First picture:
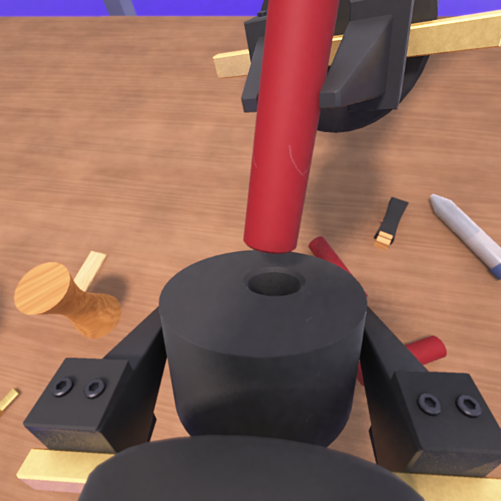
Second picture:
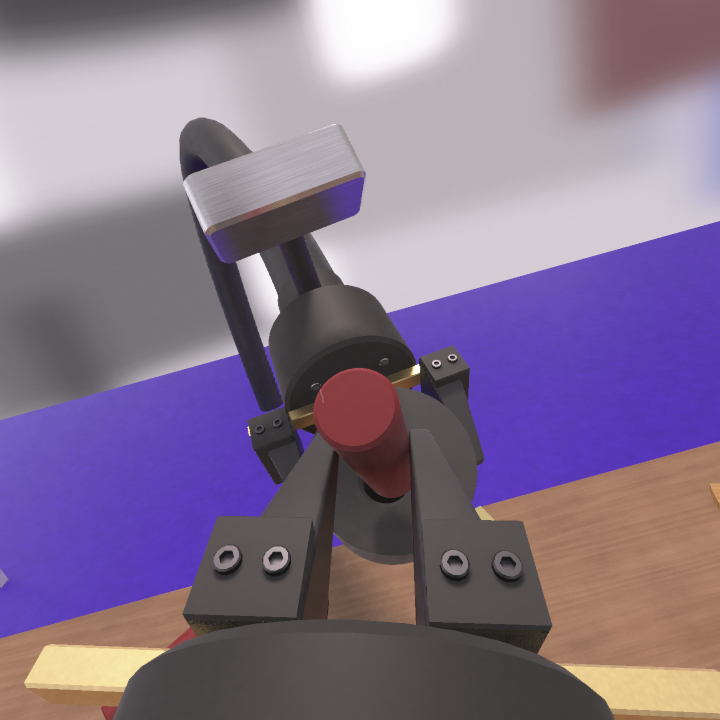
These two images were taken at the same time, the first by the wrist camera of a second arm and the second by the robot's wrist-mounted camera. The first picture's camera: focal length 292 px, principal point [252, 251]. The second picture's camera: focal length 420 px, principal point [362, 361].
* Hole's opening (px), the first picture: [274, 280]
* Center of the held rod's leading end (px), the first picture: [269, 245]
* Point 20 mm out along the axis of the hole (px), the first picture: [274, 223]
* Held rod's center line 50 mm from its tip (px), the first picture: [293, 74]
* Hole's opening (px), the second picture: [385, 477]
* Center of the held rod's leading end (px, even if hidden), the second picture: [391, 471]
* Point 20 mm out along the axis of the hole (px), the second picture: [384, 462]
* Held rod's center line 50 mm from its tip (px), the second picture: [370, 434]
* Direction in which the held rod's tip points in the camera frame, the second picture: [0.16, 0.42, 0.89]
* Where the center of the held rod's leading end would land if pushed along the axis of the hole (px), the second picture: [391, 480]
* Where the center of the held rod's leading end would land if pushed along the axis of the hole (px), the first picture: [269, 277]
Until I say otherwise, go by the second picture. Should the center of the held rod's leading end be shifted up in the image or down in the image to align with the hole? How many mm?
Up, 1.2 mm
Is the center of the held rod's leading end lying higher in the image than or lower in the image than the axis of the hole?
Lower
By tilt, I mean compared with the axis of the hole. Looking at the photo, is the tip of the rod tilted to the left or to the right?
To the right.
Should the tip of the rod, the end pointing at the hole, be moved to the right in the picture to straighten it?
No
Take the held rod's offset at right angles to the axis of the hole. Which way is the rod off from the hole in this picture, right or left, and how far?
Right, 2.2 mm
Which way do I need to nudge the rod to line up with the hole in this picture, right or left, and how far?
Left, 2.2 mm
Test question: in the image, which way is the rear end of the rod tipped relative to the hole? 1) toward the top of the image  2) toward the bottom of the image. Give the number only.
2
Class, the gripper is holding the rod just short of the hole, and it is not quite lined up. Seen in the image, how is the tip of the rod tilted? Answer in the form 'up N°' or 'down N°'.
up 5°
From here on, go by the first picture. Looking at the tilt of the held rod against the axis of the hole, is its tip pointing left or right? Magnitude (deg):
Left, 7 degrees
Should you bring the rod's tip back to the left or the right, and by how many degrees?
The right, 7°
